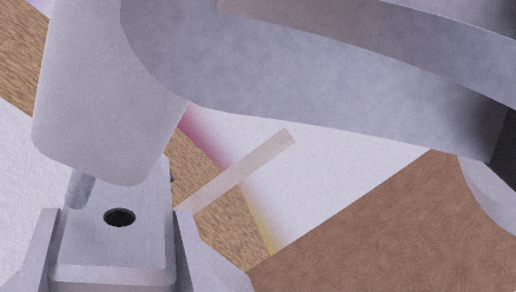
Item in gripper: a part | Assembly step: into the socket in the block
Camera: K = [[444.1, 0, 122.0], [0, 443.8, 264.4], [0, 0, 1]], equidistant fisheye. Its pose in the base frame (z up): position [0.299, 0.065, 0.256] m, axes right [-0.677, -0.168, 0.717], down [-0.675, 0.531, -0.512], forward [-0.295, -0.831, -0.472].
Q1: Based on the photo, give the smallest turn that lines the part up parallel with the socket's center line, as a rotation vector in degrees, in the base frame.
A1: [11, 18, -15]
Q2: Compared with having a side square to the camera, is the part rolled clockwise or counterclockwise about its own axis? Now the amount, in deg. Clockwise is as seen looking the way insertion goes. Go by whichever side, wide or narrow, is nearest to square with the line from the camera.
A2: Clockwise, 5°
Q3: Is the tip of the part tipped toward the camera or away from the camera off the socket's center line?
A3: Away
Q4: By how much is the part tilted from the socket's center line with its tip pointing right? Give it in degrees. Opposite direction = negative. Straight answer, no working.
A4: -14
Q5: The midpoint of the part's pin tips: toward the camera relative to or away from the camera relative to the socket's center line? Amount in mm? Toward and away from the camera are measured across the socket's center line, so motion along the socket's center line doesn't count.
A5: 0 mm
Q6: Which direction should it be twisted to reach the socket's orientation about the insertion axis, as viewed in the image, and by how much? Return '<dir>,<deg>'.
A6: counterclockwise,12
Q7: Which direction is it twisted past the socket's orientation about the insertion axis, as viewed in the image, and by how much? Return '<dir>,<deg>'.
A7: clockwise,12
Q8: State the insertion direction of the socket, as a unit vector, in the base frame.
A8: [-0.69, -0.16, -0.71]
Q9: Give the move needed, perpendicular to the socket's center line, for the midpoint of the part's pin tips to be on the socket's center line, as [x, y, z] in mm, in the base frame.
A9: [-4.1, -0.8, 4.2]
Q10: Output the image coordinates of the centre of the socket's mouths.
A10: (122, 190)
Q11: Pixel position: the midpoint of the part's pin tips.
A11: (92, 165)
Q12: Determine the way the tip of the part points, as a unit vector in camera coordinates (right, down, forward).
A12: [-0.26, 0.43, 0.87]
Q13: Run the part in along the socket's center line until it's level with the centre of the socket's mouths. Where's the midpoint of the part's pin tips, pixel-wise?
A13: (93, 189)
